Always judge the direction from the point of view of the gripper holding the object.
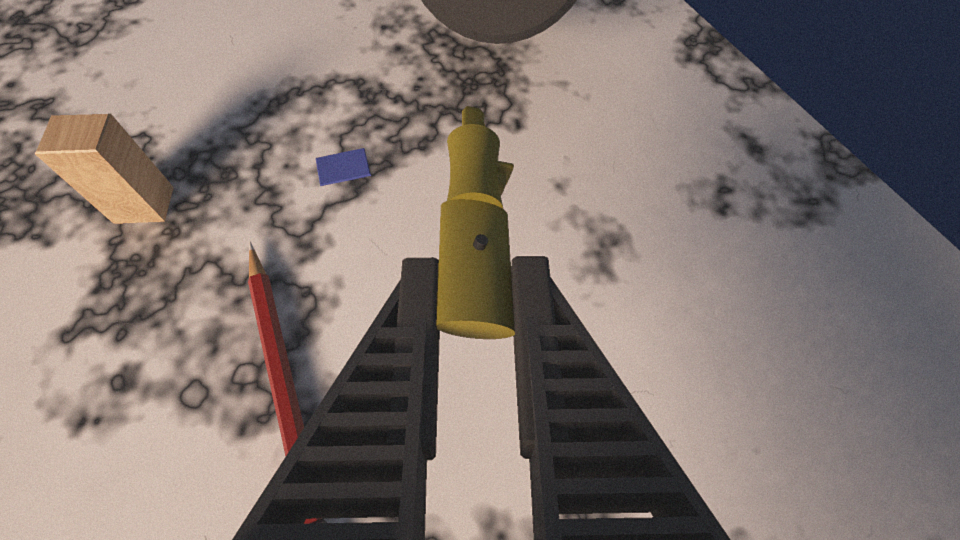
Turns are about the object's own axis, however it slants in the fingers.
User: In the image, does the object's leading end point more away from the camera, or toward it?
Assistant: Away

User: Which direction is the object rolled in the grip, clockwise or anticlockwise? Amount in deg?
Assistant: 15 degrees clockwise
